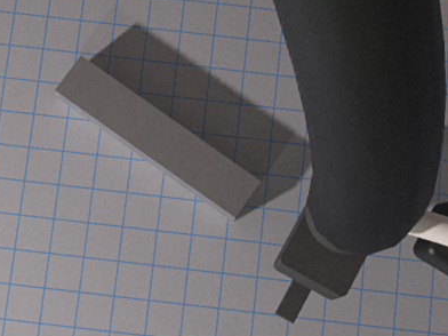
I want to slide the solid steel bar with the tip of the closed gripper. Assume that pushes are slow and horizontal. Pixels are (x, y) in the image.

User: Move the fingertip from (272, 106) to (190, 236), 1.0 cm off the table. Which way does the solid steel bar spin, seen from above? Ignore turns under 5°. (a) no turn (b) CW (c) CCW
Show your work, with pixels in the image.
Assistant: In the image, it goes mostly down.
The center of mass is at (157, 138).
The push's line passes right of the center of mass.
Pushing down, right of the center of mass, turns it clockwise.
Answer: b
